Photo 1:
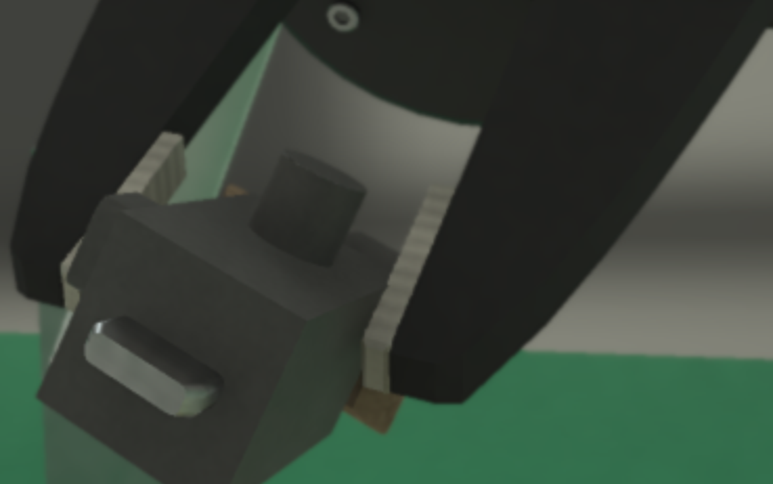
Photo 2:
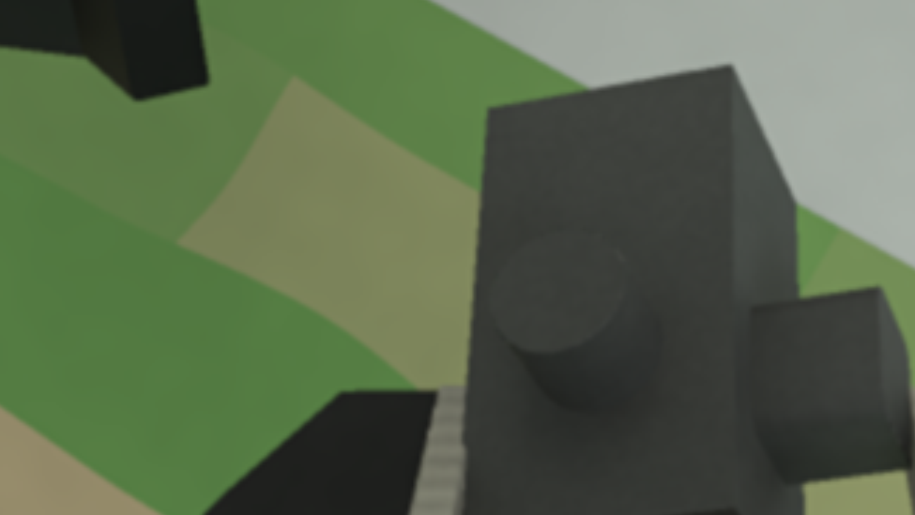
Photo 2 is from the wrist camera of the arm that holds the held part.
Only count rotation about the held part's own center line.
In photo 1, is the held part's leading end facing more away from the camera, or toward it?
toward

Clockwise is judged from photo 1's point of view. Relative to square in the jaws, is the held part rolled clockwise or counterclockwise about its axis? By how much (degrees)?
clockwise, 17°

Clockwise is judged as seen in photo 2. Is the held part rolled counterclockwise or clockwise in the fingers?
counterclockwise

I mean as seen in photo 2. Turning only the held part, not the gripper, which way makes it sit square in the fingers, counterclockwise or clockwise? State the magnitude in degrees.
clockwise, 17°

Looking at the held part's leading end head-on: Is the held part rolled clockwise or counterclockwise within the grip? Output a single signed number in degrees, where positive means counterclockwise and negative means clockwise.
-17
